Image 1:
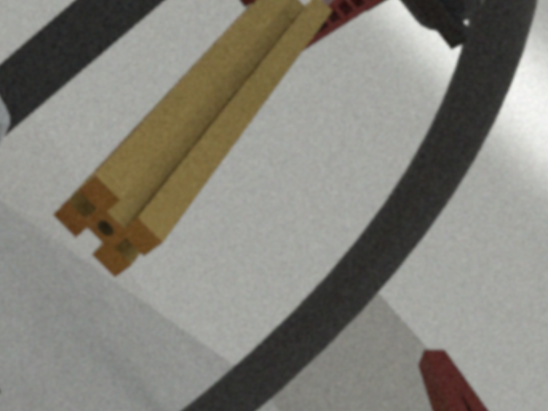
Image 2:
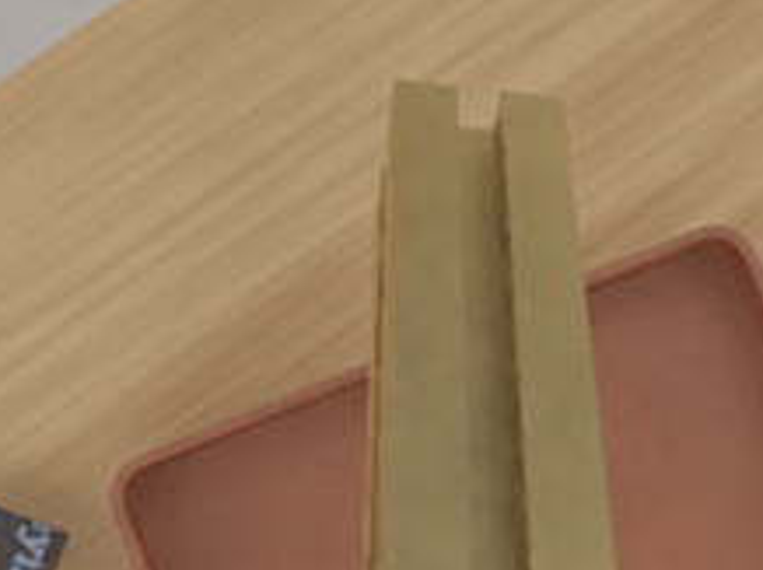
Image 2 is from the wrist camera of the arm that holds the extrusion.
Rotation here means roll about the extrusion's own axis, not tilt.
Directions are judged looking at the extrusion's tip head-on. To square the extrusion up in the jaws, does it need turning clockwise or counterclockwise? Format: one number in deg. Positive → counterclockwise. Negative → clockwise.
-8

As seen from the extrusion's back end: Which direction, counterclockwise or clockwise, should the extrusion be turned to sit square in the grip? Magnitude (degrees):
8° counterclockwise

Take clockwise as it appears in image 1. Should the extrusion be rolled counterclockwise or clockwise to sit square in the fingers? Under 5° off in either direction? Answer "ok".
Clockwise

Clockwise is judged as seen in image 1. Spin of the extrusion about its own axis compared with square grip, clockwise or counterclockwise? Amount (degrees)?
8° counterclockwise
